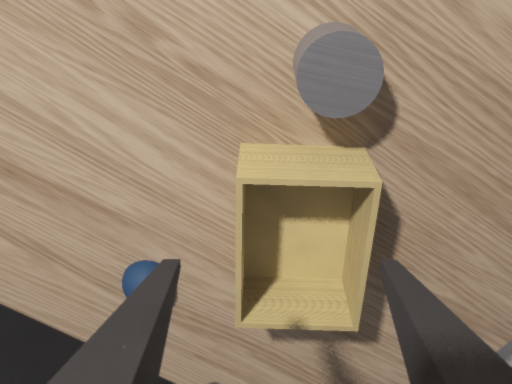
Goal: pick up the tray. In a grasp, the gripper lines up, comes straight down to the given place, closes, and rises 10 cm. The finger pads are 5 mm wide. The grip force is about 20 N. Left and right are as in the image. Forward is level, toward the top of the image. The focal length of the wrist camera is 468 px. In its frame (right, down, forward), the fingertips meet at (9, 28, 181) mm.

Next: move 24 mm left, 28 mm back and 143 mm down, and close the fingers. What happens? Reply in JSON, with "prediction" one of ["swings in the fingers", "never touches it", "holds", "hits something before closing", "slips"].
{"prediction": "holds"}

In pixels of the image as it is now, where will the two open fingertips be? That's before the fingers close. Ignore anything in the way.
(182, 173) and (294, 173)
